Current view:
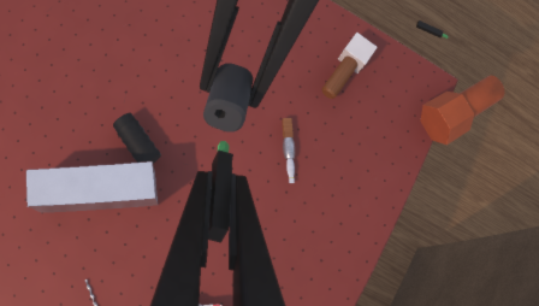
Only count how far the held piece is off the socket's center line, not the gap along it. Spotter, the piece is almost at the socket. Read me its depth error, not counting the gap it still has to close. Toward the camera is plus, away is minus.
+5 mm
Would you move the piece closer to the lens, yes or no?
No
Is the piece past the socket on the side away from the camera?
No
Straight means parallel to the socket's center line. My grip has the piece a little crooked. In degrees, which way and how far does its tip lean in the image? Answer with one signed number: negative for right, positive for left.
6°
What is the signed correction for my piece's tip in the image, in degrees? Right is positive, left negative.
6°
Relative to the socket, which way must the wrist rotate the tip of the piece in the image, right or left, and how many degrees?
Right, 6 degrees
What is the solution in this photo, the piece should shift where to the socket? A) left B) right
A
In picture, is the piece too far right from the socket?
Yes
